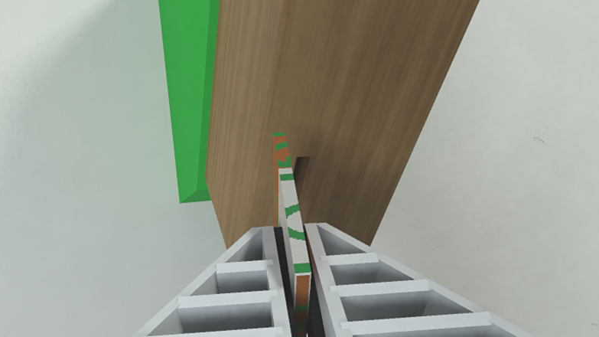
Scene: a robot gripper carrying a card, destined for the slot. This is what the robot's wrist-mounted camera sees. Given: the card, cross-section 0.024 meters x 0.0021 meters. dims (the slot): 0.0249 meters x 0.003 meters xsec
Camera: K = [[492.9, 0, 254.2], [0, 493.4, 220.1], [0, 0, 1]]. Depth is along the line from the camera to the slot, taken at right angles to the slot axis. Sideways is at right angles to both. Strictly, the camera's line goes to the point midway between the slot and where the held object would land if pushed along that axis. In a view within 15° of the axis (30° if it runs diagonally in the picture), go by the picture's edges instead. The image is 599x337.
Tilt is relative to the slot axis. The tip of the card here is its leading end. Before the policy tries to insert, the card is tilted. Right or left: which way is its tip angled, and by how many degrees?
Right, 10 degrees
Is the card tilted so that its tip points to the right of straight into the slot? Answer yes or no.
yes
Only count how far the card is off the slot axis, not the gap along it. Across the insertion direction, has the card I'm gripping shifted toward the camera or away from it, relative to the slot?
It has shifted toward the camera.
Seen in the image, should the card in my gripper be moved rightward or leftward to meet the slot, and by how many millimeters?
Rightward, 1.3 mm
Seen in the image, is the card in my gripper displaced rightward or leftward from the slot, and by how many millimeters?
Leftward, 1.3 mm
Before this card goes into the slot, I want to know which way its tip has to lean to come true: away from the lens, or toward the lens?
Toward the lens
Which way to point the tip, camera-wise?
Toward the camera.
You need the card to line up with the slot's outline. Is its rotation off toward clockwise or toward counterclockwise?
It's off toward counterclockwise.
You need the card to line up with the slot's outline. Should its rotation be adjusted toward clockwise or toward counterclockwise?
It should be adjusted toward clockwise.
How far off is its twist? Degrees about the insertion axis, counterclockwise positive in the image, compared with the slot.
+10
